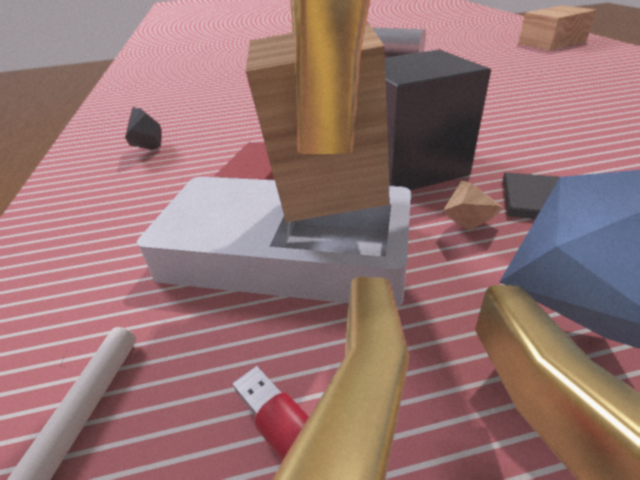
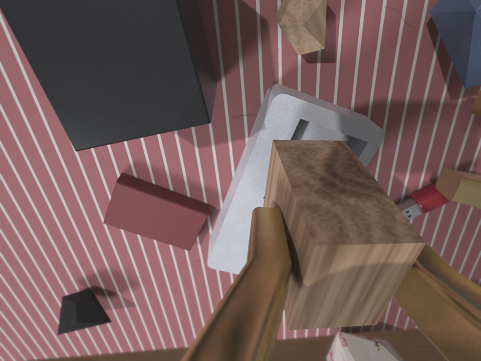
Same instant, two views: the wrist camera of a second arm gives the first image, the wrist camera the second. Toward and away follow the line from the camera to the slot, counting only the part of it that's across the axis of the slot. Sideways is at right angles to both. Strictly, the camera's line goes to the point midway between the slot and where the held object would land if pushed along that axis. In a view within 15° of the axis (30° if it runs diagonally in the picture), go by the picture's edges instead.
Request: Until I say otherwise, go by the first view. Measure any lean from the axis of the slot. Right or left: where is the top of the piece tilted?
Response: left

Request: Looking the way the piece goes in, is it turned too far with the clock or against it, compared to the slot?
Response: Against it

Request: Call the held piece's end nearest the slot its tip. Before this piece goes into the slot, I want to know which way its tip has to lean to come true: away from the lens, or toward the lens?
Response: Toward the lens

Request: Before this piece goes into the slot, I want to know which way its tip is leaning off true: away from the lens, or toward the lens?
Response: Away from the lens

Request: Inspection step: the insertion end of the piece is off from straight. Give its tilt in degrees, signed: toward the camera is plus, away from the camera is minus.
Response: -4°

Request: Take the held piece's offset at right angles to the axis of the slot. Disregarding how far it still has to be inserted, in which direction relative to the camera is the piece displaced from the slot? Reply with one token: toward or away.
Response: away
